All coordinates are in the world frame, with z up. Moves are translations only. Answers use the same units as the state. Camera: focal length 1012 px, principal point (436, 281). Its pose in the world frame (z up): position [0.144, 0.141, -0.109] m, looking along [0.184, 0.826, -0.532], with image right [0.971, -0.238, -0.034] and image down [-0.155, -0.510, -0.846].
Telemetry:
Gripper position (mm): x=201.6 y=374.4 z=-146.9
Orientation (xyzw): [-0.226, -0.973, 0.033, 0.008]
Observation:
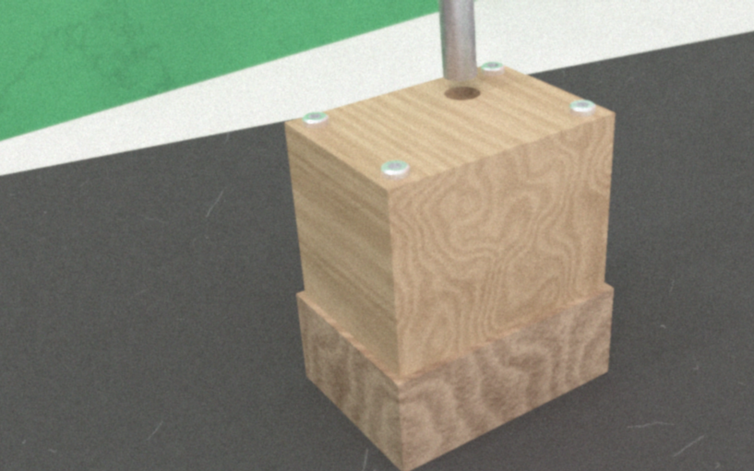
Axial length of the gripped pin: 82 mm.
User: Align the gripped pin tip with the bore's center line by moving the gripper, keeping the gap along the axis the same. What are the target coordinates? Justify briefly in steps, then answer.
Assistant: Now at x=201.6 y=374.4 z=-146.9
Move by x=-0.2 y=-2.7 z=0.0
x: 201.6 - 0.2 = 201.4
y: 374.4 - 2.7 = 371.7
z: -146.9 + 0.0 = -146.9
Final answer: x=201.4 y=371.7 z=-146.9
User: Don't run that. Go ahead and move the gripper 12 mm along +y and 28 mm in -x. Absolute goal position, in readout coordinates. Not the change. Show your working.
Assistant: Now at x=201.6 y=374.4 z=-146.9
Move by x=-28.0 y=12.0 z=0.0
x: 201.6 - 28.0 = 173.6
y: 374.4 + 12.0 = 386.4
z: -146.9 + 0.0 = -146.9
Final answer: x=173.6 y=386.4 z=-146.9
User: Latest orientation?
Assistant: [-0.226, -0.973, 0.033, 0.008]
